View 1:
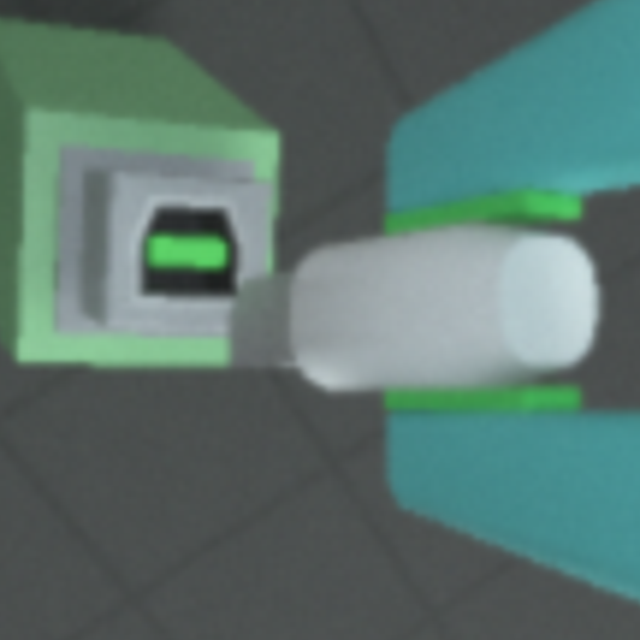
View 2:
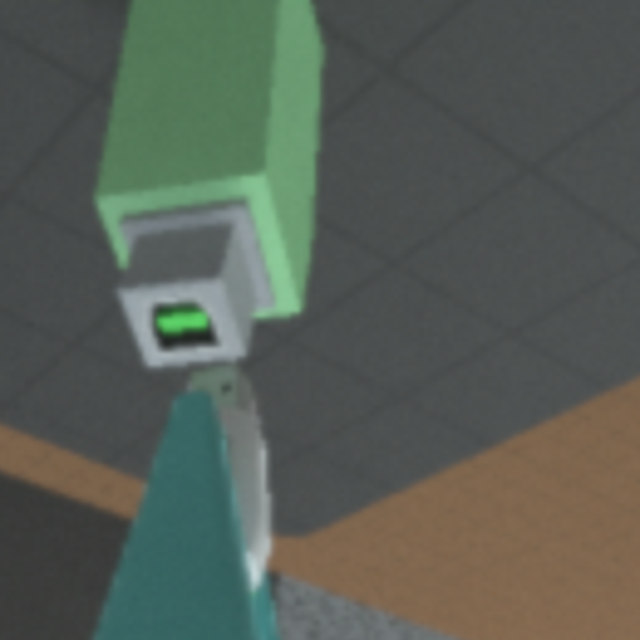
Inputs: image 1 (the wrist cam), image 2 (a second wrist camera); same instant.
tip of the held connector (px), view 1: (271, 324)
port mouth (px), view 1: (190, 252)
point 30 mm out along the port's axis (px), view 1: (297, 275)
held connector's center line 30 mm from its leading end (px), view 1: (487, 306)
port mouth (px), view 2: (181, 325)
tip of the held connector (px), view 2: (220, 390)
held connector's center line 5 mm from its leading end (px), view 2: (220, 411)
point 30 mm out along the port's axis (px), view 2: (136, 489)
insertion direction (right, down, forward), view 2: [0.15, -0.72, 0.68]
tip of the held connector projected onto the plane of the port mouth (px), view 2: (229, 352)
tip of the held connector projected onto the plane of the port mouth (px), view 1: (245, 315)

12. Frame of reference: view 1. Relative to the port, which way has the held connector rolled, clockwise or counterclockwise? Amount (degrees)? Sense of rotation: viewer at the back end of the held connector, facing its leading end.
0°

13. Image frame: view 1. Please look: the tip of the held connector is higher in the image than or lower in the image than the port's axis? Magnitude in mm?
lower, 4.0 mm

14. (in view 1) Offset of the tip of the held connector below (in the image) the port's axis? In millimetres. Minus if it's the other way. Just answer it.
4.0

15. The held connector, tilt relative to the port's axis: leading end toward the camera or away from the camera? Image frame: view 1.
toward

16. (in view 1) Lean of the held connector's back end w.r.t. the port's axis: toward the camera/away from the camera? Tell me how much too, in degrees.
away, 9°

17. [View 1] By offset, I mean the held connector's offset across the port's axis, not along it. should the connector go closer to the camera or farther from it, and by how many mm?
closer to the camera, 6.2 mm

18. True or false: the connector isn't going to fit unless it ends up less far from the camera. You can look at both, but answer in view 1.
True

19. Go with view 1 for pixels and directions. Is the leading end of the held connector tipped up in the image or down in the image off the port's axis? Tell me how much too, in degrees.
down, 10°

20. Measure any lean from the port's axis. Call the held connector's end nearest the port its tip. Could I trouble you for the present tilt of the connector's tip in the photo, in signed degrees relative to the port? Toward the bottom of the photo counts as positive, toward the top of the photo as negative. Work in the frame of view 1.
+10°
